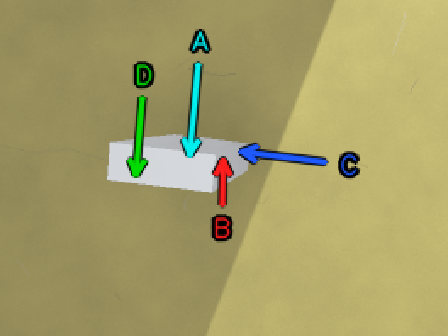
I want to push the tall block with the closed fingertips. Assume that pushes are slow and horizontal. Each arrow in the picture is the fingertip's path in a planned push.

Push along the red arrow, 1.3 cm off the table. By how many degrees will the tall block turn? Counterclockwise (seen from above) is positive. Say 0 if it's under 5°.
29
